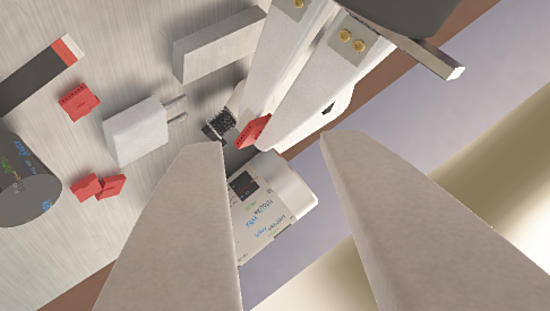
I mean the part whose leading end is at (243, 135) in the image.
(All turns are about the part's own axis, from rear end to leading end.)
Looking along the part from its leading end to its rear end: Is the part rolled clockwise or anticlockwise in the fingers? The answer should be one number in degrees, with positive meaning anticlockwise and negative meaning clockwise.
-6

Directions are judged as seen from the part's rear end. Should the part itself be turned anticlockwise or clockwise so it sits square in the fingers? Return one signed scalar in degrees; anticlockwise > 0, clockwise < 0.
-6
